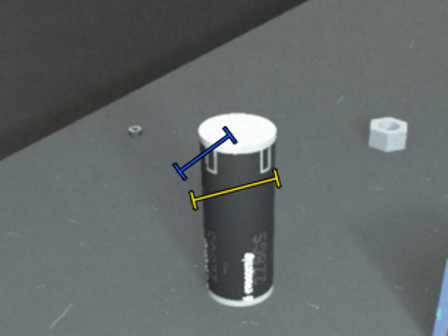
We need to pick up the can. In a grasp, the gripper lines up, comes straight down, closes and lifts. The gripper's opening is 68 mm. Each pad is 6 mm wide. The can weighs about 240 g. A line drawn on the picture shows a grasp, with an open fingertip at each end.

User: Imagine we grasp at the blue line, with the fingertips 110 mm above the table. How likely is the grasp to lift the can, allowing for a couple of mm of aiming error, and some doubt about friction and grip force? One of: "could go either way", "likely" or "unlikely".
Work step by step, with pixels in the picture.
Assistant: Open fingertips: (179, 171) and (229, 135)
Way in: clear.
The fingers overlap it by 24 mm from their tips.
They meet a corner or a slope.
That's too steep for friction to hold.
Answer: unlikely
